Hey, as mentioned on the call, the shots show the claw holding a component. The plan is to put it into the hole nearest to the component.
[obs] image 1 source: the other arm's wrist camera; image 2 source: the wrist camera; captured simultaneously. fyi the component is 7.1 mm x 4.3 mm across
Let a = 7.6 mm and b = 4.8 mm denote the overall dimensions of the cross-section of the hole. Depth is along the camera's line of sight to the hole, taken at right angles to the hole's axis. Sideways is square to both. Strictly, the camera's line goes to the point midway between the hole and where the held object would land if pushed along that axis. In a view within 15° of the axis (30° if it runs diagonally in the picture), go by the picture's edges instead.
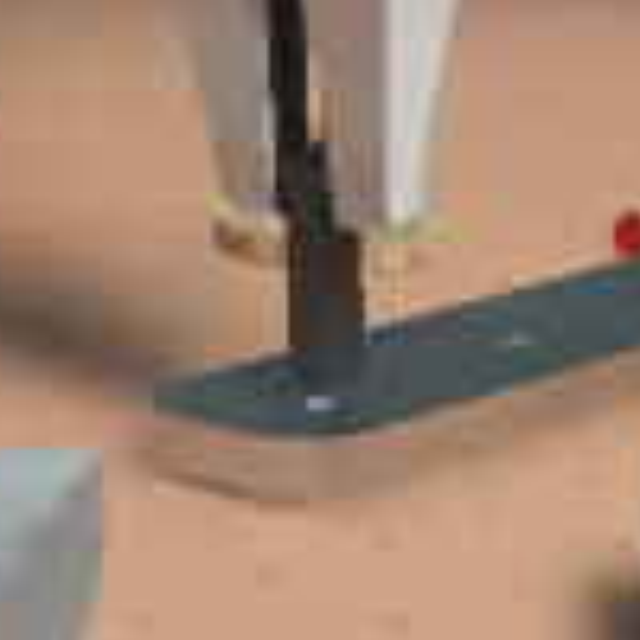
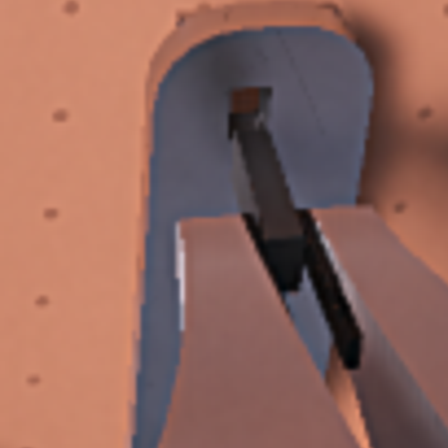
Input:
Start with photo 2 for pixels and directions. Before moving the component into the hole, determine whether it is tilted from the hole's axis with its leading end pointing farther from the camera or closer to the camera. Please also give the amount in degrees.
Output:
Farther, 10°
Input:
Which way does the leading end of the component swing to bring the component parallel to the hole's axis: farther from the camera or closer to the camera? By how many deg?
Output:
Closer, 10°
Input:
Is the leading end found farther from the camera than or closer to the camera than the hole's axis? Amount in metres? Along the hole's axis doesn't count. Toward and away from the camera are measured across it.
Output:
Farther, 0.0045 m
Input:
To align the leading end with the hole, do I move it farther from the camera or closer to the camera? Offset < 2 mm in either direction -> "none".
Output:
Closer
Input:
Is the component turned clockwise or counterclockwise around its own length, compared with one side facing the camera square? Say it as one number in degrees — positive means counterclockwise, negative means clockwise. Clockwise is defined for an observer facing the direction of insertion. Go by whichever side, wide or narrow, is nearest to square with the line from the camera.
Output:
-18
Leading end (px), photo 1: (327, 378)
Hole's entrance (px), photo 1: (297, 404)
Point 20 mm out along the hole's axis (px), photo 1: (303, 207)
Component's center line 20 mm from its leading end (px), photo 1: (322, 192)
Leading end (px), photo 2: (250, 155)
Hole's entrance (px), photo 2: (249, 113)
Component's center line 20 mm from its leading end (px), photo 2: (276, 243)
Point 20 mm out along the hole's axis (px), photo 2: (286, 223)
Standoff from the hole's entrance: 0.0018 m
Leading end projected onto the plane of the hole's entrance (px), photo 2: (247, 146)
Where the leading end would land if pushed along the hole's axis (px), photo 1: (327, 395)
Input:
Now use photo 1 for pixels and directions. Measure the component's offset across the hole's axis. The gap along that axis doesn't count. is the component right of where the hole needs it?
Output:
yes
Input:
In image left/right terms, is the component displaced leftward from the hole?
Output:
No
